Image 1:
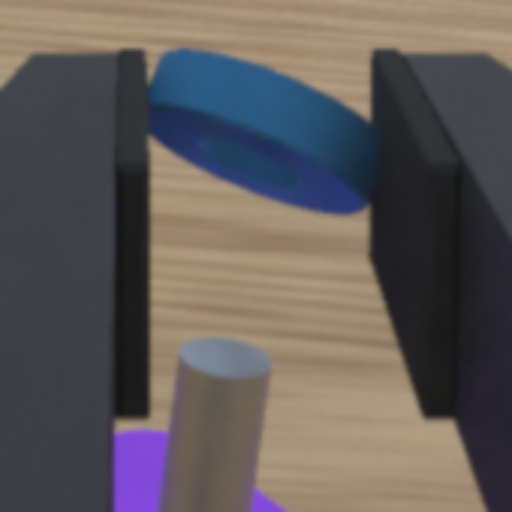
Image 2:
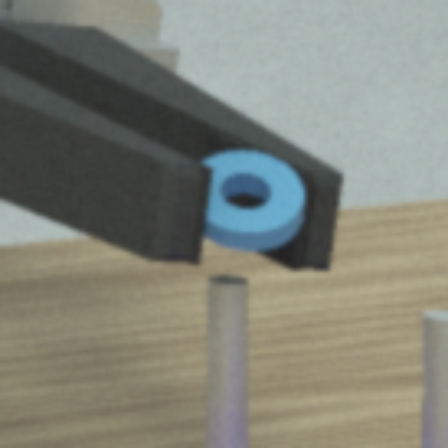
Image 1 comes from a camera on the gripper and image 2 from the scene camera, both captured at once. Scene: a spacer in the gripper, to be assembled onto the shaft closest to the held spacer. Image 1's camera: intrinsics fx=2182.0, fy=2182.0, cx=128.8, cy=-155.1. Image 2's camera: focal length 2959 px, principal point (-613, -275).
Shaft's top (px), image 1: (225, 357)
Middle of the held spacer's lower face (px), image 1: (249, 163)
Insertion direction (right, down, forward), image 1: [-0.12, 0.97, 0.19]
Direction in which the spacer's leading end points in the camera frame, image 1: [-0.38, 0.86, -0.34]
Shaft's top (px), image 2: (228, 280)
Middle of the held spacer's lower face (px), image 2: (245, 211)
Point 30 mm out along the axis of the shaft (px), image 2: (229, 104)
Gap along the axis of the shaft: 13.0 mm
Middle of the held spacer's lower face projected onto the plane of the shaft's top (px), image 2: (244, 287)
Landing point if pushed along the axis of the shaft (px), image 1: (227, 325)
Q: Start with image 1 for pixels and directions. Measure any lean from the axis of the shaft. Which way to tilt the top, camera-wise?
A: Toward the camera.
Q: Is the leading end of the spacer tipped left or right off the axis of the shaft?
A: Left
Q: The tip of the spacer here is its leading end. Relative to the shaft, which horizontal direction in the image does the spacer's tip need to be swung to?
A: Right
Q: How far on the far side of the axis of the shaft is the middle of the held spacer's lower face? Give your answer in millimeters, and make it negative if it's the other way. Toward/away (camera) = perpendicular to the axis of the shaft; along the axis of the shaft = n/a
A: 5.8
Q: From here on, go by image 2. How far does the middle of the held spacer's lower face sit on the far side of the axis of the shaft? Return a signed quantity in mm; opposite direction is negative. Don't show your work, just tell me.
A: -5.1
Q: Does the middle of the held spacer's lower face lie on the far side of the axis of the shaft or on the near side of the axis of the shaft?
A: Near side
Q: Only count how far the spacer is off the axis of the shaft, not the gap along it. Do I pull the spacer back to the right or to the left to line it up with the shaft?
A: left
